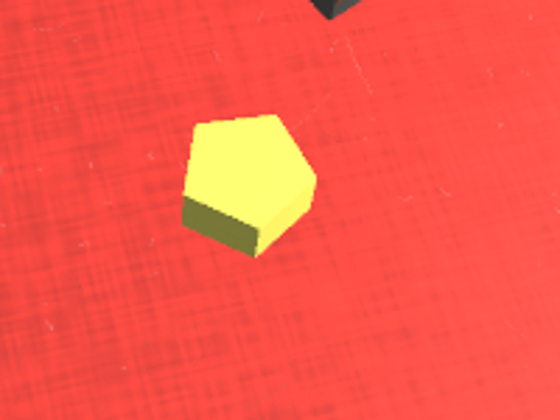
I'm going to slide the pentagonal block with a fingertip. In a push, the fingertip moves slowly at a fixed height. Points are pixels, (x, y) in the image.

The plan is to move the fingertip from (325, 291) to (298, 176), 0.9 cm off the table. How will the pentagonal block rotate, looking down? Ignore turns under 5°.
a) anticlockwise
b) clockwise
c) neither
a
